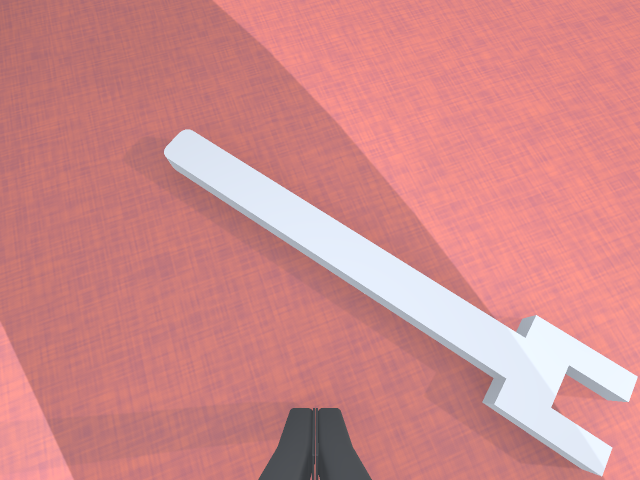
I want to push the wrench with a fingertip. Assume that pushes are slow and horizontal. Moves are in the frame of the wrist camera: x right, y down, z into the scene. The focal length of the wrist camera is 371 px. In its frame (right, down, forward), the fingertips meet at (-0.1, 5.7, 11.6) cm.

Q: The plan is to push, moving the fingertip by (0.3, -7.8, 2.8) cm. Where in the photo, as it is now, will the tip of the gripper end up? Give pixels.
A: (323, 186)

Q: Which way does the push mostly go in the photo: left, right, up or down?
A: up

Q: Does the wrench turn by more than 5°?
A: Yes.
